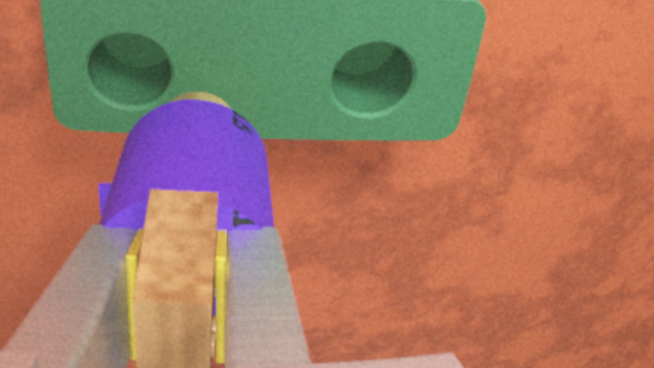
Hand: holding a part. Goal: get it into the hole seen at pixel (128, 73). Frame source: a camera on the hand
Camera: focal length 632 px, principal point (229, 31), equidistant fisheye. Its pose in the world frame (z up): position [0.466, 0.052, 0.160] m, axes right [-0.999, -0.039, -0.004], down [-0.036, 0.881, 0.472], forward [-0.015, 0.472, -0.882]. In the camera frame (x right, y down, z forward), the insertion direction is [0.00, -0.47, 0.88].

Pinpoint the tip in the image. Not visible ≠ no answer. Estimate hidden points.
(198, 125)
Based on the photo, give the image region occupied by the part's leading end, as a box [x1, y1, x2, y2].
[161, 92, 234, 157]
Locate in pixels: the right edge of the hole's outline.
(170, 80)
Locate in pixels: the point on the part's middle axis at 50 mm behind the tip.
(186, 239)
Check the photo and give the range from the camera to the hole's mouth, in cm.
16.3 cm
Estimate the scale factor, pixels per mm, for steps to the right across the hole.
3.9
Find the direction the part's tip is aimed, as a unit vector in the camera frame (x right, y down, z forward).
[0.00, -0.31, 0.95]
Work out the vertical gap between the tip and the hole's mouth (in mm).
3 mm
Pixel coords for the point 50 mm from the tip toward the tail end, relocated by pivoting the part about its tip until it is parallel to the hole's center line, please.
(187, 270)
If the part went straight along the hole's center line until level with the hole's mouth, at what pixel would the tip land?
(198, 119)
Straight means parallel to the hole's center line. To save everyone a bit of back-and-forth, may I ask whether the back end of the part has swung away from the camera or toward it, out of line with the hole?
Toward
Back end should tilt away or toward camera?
away
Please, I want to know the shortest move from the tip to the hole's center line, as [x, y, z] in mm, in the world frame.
[18.2, -13.8, 0.0]
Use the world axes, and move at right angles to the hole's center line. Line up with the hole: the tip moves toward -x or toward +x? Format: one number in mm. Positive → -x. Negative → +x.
-18
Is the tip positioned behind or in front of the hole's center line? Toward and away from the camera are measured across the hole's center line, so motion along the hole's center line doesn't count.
behind
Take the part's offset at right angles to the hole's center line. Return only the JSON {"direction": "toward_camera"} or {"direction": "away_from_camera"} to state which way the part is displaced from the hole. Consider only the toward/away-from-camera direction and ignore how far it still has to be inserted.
{"direction": "away_from_camera"}
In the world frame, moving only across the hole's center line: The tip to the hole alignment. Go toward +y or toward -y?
-y
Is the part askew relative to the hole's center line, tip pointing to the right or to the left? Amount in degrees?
right, 2 degrees
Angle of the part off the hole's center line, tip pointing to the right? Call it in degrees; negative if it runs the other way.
2
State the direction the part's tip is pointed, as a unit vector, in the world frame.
[0.00, 0.17, -0.99]
